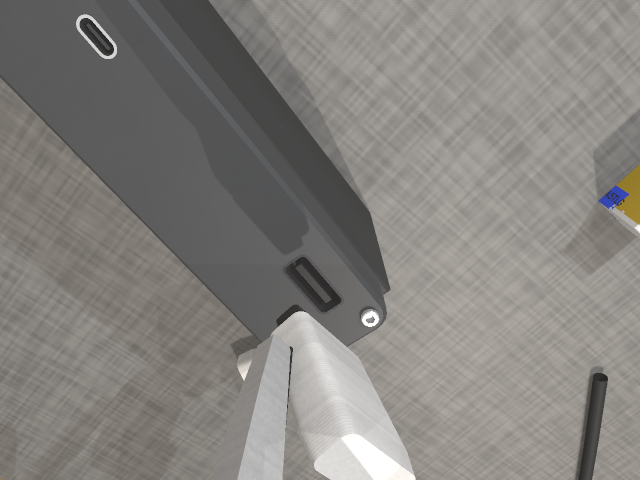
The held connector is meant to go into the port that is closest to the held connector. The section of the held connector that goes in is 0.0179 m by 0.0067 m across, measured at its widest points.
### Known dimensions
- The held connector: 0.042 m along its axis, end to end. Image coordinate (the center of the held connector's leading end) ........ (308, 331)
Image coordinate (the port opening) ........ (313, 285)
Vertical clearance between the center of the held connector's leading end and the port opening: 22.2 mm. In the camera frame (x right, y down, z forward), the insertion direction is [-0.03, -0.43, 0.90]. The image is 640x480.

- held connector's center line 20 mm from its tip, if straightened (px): (308, 388)

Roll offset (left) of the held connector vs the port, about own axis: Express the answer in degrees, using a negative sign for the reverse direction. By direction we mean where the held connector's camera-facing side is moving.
+3

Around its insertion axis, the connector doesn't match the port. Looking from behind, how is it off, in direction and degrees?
Counter-clockwise by 3°
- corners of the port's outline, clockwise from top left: (283, 269), (303, 255), (343, 301), (323, 314)

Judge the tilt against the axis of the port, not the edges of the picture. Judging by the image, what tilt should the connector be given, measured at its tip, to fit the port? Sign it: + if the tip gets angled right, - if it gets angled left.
14°
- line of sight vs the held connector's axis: 38°
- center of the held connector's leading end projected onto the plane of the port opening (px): (308, 285)
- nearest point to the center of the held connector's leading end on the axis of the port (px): (314, 332)
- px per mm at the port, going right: 3.6
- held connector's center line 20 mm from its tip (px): (331, 387)

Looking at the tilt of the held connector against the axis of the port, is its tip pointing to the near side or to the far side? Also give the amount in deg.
near side, 1°
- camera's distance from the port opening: 14.9 cm
